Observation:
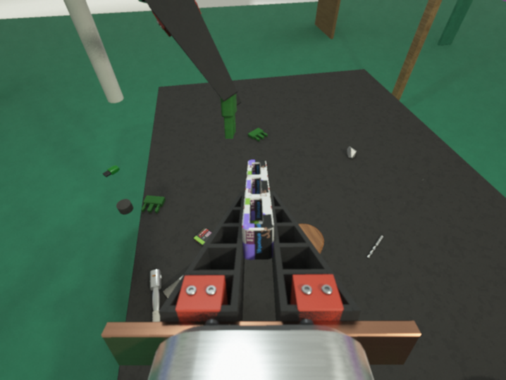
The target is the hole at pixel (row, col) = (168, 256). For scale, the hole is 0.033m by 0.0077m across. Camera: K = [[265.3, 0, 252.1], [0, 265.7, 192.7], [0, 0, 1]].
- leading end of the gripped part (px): x=230, y=134
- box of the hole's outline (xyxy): [251, 162, 260, 174]
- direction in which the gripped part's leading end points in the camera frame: [0.02, 0.92, 0.40]
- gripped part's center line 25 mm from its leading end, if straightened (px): x=229, y=102
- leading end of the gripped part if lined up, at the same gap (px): x=255, y=135
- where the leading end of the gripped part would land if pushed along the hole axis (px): x=232, y=166
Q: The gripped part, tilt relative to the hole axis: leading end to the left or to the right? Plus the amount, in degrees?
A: 0°
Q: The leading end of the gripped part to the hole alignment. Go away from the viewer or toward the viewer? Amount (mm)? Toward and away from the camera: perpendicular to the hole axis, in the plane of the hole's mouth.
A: Unclear from this view: somewhere between 14.0 mm toward and 2.0 mm toward. A closer look or another angle would help.
